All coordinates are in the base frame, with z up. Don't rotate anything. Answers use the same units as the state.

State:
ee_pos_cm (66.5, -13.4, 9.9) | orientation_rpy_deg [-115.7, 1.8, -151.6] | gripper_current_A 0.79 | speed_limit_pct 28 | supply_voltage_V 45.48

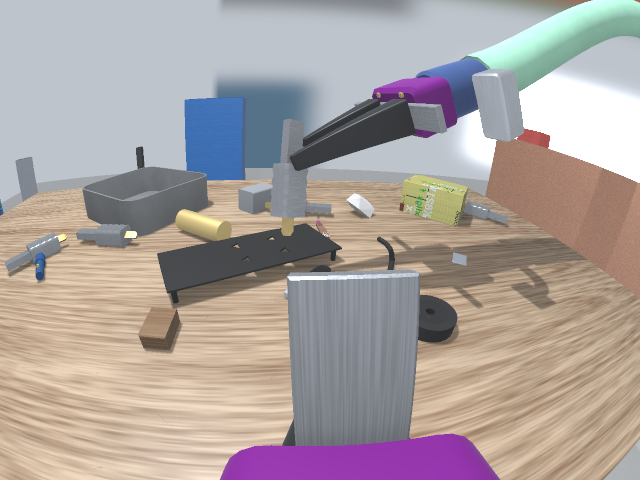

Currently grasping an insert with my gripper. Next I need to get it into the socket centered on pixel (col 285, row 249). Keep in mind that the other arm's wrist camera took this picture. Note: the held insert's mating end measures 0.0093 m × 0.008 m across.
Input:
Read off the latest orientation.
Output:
[-115.7, 1.8, -151.6]

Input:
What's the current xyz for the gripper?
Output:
(66.5, -13.4, 9.9)
